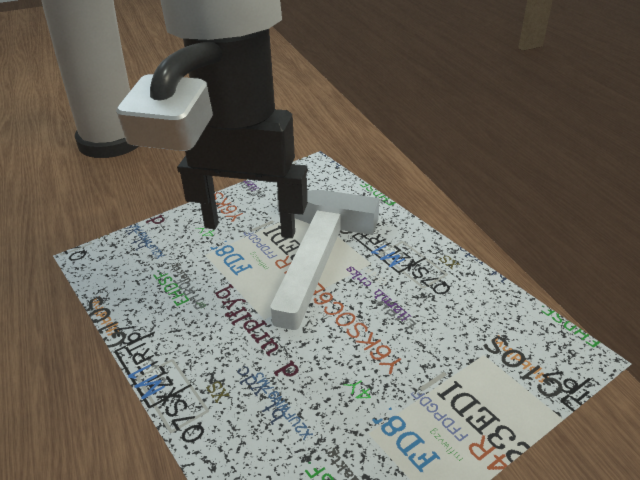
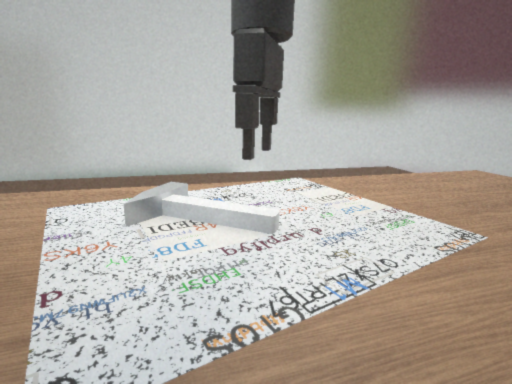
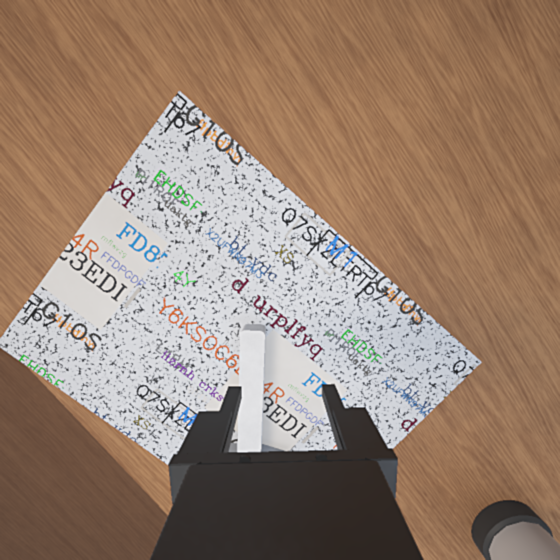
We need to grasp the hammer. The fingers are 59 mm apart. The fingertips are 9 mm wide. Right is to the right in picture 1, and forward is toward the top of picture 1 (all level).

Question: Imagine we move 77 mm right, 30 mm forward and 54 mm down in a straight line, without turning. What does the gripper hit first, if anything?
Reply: Nothing
